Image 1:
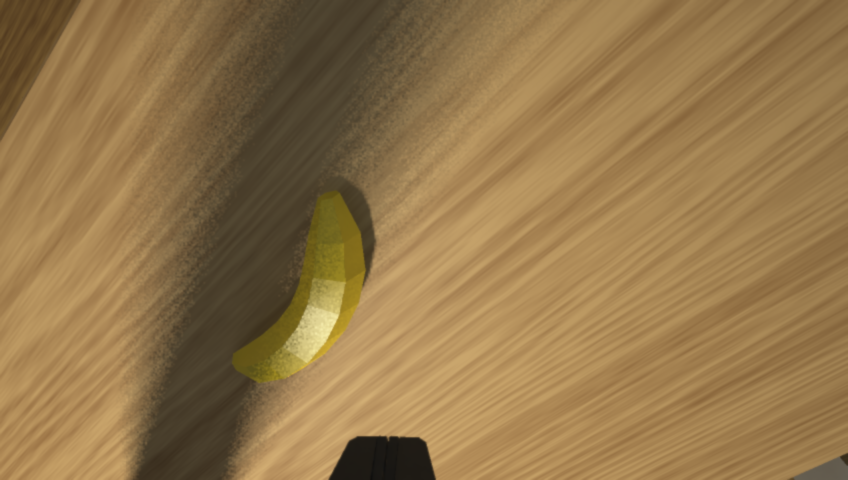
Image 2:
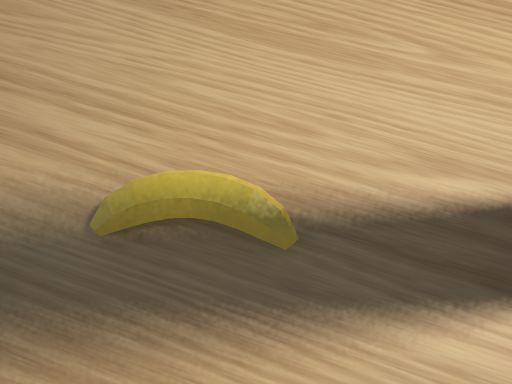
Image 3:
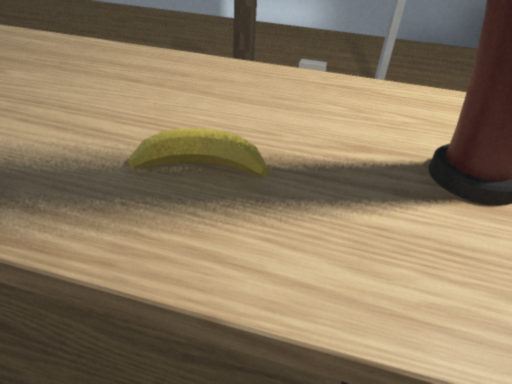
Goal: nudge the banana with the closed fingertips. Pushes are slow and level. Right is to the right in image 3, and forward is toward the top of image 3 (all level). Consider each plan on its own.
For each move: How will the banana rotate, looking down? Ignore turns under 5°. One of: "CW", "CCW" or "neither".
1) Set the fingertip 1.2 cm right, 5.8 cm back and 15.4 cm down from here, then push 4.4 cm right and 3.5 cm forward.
CW
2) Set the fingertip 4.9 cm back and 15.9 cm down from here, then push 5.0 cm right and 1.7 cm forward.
neither
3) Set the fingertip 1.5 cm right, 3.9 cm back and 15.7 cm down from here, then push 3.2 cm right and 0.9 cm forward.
neither
